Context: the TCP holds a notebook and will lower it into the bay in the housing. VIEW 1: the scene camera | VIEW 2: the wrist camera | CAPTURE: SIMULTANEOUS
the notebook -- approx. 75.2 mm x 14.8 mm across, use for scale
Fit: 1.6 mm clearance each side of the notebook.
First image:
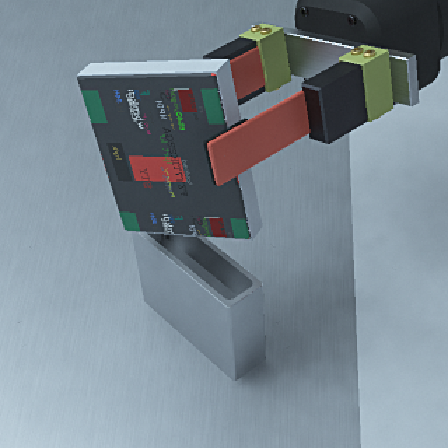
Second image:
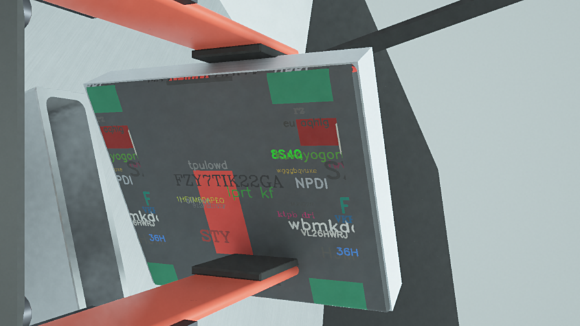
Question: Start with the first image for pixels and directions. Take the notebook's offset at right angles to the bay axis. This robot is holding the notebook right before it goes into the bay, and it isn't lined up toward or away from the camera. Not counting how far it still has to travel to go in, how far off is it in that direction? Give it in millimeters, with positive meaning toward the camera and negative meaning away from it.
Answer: +2.9 mm
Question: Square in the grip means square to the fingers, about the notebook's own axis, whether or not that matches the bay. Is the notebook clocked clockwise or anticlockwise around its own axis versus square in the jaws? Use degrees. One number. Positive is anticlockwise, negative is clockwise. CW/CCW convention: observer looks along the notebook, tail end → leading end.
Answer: 26.0
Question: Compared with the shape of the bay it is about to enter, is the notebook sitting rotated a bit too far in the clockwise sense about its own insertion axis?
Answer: No
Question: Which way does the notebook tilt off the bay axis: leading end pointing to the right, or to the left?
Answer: right
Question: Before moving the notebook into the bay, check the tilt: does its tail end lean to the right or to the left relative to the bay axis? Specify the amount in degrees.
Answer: left, 7.1°
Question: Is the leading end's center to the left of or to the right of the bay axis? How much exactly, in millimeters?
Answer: right, 0.1 mm
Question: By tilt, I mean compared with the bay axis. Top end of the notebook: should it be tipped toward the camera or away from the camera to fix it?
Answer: toward
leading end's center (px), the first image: [191, 228]
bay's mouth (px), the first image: [194, 253]
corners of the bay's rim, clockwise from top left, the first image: [136, 224], [162, 209], [255, 283], [229, 301]
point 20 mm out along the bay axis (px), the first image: [191, 225]
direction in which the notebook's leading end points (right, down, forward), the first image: [0.22, 0.74, 0.63]
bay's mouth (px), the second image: [86, 205]
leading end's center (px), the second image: [133, 184]
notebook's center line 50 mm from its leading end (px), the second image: [264, 186]
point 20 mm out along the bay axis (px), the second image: [130, 191]
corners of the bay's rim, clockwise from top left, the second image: [44, 95], [83, 101], [126, 310], [89, 324]
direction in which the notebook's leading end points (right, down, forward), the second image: [-0.91, 0.00, 0.42]
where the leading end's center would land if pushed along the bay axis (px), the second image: [88, 198]
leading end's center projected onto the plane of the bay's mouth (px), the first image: [194, 257]
